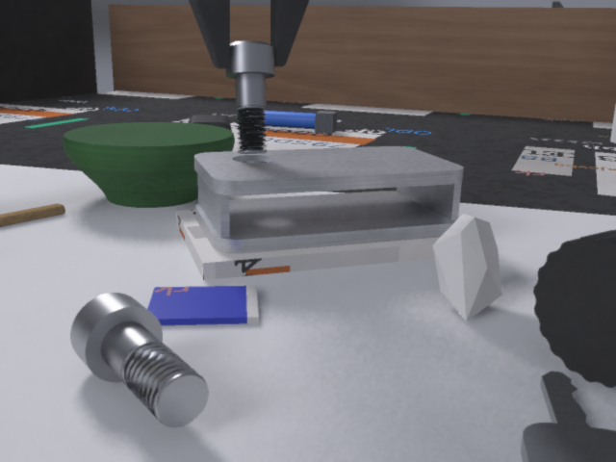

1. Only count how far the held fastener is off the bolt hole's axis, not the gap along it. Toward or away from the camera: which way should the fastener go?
Away from the camera

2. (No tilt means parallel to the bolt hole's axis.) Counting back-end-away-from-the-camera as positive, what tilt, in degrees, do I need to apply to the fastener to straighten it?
-13 degrees
